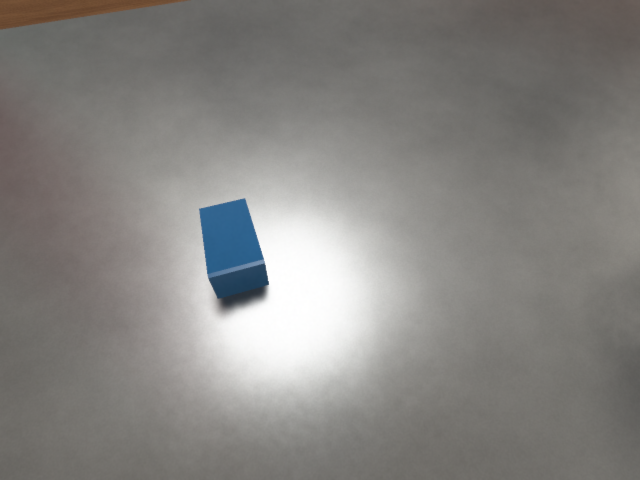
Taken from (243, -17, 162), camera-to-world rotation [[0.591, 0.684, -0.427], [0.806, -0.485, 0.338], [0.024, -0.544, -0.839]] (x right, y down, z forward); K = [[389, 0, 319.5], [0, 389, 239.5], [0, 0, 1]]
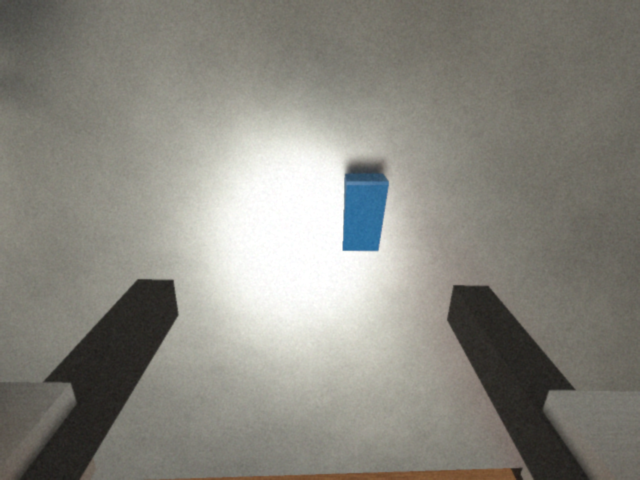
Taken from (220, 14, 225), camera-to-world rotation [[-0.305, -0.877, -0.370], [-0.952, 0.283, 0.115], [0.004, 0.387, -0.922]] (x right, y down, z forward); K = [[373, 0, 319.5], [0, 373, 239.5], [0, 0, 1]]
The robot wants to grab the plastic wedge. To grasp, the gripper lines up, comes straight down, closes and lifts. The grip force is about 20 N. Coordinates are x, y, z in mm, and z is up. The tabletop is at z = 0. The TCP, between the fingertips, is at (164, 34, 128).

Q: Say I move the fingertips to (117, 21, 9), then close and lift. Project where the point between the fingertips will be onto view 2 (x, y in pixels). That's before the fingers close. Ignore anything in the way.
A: (356, 253)

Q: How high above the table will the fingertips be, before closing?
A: 9 mm

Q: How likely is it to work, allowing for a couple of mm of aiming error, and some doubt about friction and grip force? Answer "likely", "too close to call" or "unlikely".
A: unlikely

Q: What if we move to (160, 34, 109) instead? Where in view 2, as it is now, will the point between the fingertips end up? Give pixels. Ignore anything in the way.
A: (317, 277)

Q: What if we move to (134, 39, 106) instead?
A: (324, 335)

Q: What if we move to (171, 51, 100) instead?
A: (263, 254)

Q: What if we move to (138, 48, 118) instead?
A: (298, 352)

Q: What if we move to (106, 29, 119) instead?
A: (373, 407)

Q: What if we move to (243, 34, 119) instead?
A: (213, 13)

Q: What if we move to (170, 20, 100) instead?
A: (344, 231)
